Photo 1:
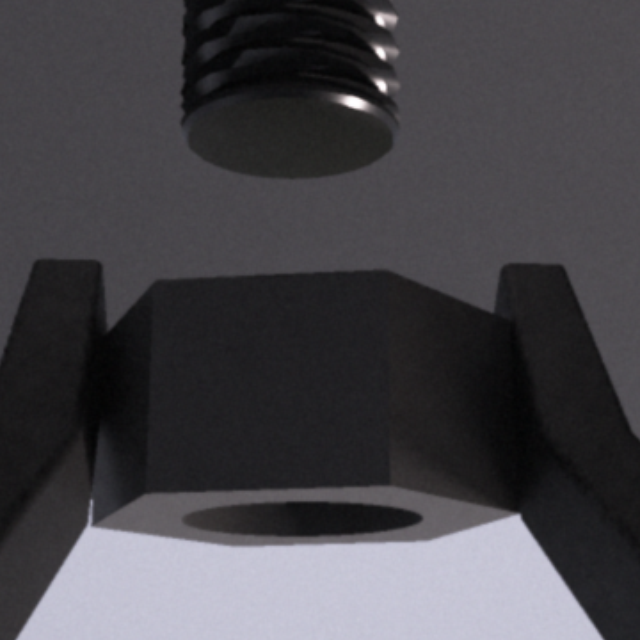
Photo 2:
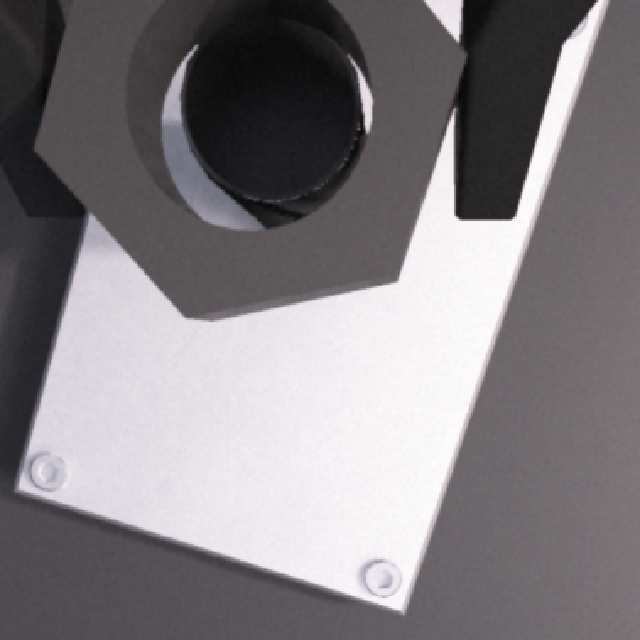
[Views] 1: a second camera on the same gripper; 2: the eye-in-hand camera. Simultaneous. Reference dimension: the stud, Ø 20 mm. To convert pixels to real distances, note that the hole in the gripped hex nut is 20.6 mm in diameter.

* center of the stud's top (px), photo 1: (291, 141)
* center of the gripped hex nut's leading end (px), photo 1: (304, 328)
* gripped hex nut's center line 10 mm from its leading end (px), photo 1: (303, 439)
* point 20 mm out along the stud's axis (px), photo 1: (291, 359)
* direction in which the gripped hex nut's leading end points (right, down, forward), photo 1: [-0.02, -0.95, 0.30]
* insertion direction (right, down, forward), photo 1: [-0.03, -0.96, 0.30]
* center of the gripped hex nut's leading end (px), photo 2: (269, 132)
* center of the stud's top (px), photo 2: (270, 105)
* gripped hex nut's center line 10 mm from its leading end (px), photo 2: (257, 115)
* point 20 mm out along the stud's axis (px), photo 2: (250, 68)
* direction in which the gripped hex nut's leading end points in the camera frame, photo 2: [0.02, -0.22, 0.98]
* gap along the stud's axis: 0.0158 m
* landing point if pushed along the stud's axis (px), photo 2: (282, 155)
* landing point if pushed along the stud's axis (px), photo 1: (303, 162)

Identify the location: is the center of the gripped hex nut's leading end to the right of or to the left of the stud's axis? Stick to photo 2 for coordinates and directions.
right

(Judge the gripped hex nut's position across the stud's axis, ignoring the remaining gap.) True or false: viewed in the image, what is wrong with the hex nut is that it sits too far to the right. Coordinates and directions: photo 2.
True

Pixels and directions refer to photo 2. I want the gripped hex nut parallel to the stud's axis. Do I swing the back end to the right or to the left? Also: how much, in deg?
1° right

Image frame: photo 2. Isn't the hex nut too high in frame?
No

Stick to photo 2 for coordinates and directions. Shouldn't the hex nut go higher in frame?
Yes
